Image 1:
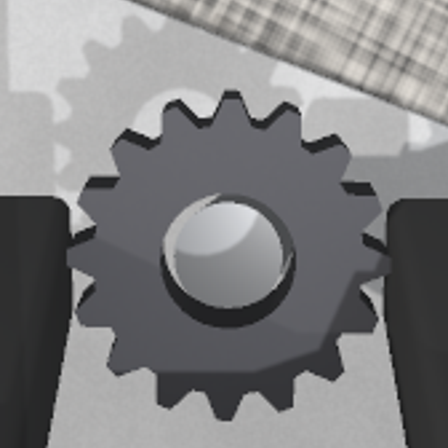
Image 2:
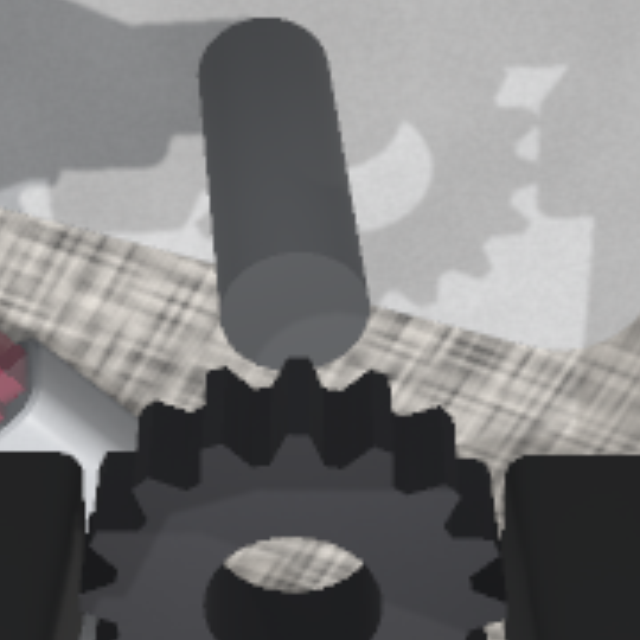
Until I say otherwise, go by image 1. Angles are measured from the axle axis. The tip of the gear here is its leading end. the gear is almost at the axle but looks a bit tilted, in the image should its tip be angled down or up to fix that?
its tip should be angled down.
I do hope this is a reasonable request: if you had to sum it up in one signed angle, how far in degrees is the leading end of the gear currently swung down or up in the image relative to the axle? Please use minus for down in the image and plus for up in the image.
+4°
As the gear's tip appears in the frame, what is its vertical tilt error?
Tip tilted up
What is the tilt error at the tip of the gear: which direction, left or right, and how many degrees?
Left, 5°
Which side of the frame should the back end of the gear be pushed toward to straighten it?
Left
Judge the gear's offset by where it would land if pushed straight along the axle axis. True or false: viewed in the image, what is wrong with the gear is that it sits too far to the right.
True
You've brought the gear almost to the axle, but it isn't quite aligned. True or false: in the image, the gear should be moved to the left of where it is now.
True
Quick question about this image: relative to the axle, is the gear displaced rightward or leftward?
It's displaced rightward.
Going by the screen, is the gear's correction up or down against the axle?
The correction is down on the screen.
